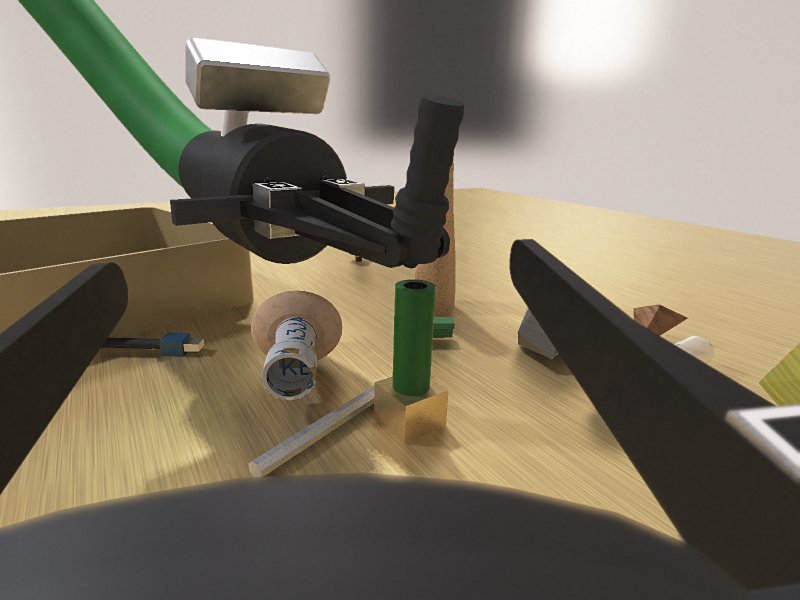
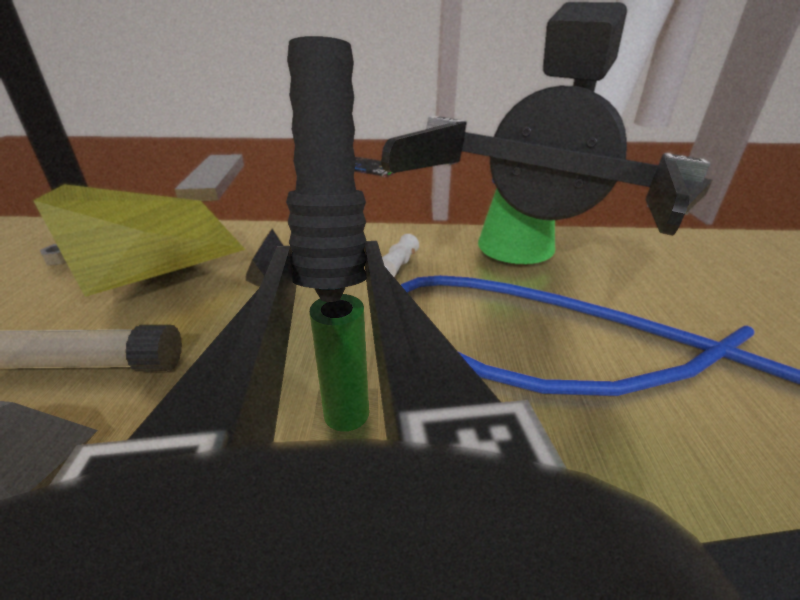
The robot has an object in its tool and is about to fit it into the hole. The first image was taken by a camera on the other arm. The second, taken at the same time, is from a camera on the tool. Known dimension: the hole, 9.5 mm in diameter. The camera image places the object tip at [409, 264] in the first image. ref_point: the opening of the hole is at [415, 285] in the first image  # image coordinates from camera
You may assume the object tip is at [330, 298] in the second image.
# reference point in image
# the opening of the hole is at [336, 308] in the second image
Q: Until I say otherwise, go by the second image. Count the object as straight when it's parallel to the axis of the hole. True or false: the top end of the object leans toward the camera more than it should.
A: False

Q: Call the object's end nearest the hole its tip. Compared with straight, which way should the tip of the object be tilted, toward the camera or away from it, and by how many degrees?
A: Away from the camera, 15°

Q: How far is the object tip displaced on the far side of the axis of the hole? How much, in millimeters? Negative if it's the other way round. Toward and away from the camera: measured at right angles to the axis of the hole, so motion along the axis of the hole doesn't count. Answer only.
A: -5.2

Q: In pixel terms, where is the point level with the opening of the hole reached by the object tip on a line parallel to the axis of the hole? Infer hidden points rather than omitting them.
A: [332, 319]

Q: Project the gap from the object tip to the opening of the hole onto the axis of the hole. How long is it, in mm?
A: 7.3 mm

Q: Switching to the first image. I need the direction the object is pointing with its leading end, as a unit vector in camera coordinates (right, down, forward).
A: [-0.17, 0.83, 0.53]

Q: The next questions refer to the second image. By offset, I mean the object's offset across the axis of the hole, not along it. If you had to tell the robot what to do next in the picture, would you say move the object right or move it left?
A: I'd say move it right.

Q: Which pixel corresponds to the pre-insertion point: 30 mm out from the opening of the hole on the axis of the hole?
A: [328, 217]

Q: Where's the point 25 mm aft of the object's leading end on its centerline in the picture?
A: [327, 211]

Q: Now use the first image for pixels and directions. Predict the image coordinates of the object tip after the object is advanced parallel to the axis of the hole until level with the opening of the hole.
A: [408, 281]

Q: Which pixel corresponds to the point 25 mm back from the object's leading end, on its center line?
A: [421, 208]

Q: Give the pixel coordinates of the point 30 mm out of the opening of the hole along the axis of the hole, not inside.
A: [418, 212]
